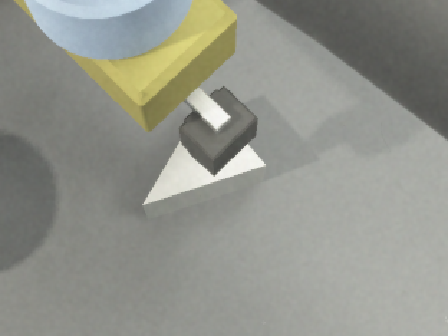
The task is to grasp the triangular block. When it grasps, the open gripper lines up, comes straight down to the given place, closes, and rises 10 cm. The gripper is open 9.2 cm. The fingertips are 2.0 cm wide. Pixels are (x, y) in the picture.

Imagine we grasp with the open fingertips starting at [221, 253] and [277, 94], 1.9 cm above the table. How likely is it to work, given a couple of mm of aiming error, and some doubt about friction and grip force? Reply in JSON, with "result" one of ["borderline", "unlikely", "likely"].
{"result": "borderline"}
